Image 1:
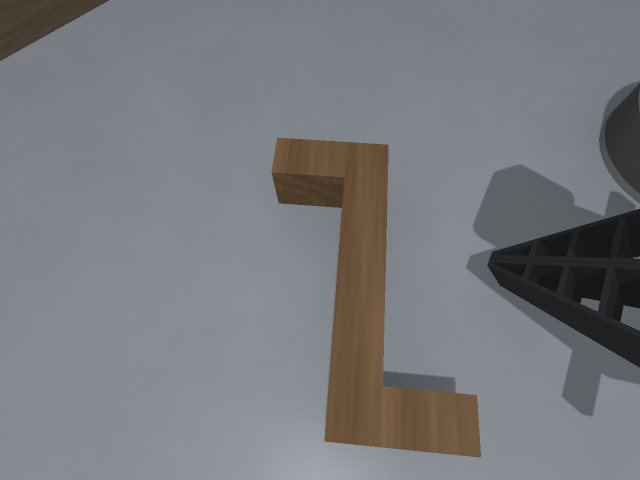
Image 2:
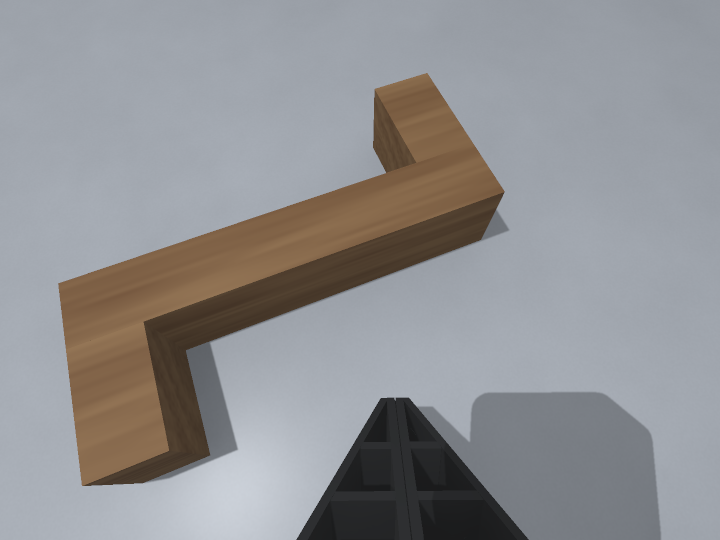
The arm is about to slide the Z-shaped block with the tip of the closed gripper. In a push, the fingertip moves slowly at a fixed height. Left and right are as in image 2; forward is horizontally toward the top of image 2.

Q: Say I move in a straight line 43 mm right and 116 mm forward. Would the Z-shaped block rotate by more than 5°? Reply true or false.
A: true
